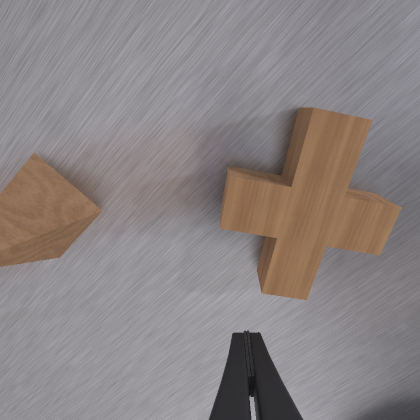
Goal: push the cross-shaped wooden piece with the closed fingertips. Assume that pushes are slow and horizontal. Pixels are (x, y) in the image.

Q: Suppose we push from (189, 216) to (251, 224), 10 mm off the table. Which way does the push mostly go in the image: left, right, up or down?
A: right

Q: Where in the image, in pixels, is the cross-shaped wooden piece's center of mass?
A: (303, 209)

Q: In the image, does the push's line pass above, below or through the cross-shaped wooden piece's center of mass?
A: Below it

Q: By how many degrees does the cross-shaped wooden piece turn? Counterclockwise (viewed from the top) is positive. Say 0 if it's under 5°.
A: 9
